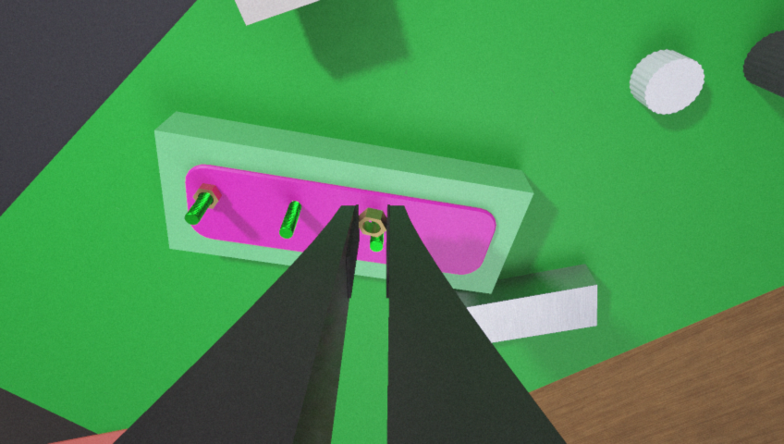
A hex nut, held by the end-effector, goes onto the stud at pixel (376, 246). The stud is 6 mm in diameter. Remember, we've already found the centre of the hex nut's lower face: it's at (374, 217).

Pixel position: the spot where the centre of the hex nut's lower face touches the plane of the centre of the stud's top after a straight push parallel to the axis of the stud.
(375, 199)
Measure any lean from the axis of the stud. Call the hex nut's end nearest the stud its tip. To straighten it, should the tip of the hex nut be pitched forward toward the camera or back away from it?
The tip should be pitched back away from the camera.
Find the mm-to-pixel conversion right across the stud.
2.4
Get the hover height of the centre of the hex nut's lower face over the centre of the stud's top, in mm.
12 mm
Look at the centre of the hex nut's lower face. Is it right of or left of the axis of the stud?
Left
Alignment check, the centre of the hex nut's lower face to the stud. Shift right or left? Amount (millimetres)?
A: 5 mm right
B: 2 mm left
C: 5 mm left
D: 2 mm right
D
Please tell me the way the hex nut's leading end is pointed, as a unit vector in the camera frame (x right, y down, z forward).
[0.16, -0.73, 0.67]
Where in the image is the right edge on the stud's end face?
(383, 247)
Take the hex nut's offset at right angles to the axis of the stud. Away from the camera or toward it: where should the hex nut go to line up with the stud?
Away from it
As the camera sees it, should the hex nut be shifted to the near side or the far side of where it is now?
the far side
